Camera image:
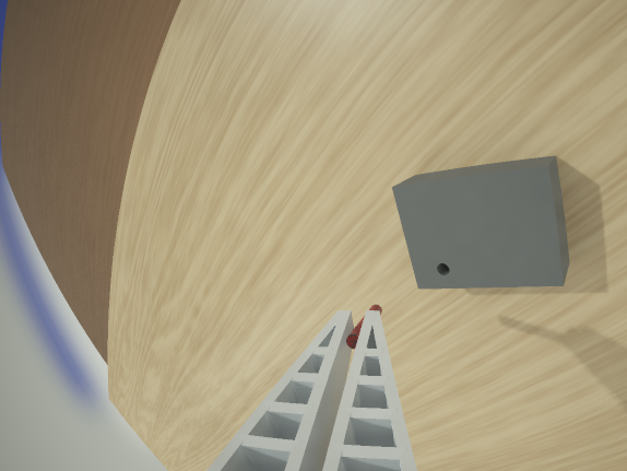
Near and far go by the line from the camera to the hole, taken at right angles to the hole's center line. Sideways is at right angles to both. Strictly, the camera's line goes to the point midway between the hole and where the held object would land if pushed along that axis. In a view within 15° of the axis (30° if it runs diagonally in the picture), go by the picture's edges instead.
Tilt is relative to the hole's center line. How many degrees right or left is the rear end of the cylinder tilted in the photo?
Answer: 4° right.
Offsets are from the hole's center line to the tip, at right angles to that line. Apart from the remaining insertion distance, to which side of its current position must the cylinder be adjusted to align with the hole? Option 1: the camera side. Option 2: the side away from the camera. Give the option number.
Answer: 1
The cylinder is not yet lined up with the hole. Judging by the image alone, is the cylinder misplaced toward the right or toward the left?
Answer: Toward the left
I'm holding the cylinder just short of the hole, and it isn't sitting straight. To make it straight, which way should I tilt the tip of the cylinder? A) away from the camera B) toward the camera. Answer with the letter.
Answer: B
